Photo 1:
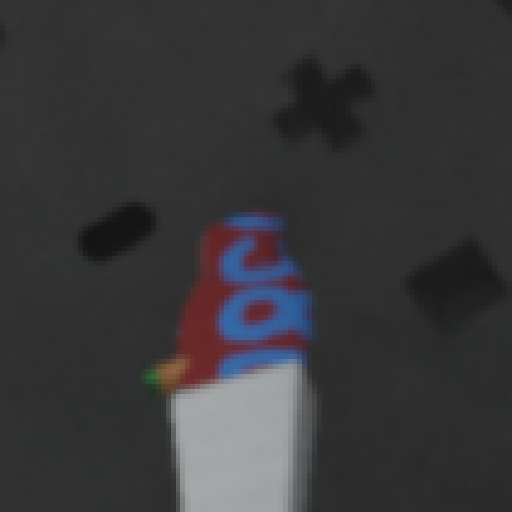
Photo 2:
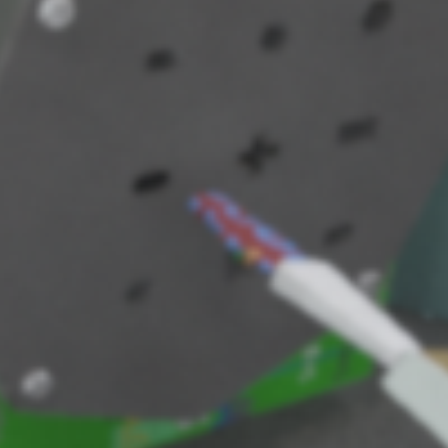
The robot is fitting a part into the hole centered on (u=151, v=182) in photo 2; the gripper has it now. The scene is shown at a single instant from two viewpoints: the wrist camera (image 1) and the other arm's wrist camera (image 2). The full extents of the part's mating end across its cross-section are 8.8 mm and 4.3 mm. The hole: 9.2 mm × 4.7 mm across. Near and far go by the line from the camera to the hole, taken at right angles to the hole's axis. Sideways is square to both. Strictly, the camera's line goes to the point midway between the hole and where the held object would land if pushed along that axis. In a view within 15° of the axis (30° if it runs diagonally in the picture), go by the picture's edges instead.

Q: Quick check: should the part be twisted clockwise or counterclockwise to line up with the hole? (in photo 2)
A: counterclockwise
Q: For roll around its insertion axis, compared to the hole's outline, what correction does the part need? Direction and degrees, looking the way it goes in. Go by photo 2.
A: Counterclockwise 16.2°
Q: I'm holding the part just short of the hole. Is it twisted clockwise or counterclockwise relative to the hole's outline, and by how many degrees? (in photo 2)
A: Clockwise, 16.2 degrees.
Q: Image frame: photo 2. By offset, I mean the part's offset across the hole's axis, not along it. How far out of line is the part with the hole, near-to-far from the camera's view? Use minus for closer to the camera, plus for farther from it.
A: +13.1 mm
